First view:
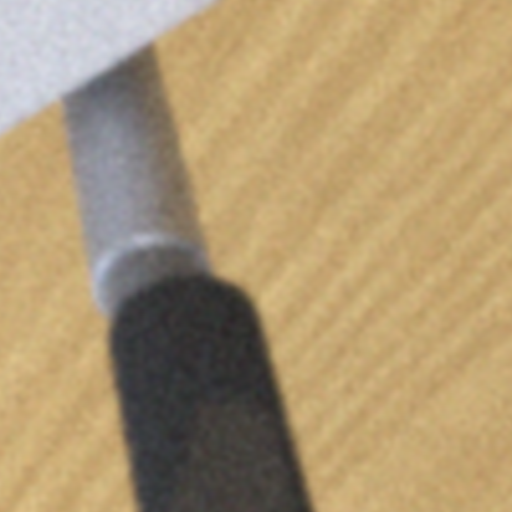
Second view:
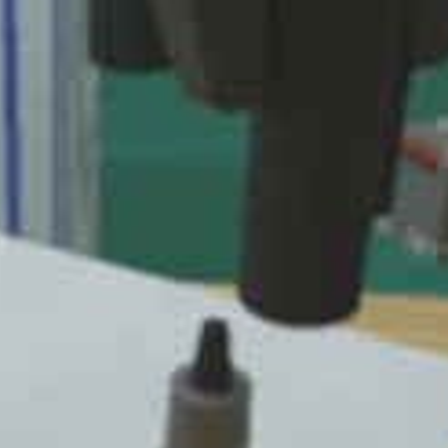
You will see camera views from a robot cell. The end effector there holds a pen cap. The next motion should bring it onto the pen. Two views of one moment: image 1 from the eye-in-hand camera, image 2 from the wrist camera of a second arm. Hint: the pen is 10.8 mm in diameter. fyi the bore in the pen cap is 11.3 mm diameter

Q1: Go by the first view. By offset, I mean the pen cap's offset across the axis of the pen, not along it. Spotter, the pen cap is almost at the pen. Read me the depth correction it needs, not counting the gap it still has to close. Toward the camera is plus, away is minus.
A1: -11.4 mm

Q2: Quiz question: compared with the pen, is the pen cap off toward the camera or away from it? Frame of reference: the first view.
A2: Toward it

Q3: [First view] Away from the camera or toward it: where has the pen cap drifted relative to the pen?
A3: Toward it

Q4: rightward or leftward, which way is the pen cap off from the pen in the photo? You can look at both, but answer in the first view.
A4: rightward
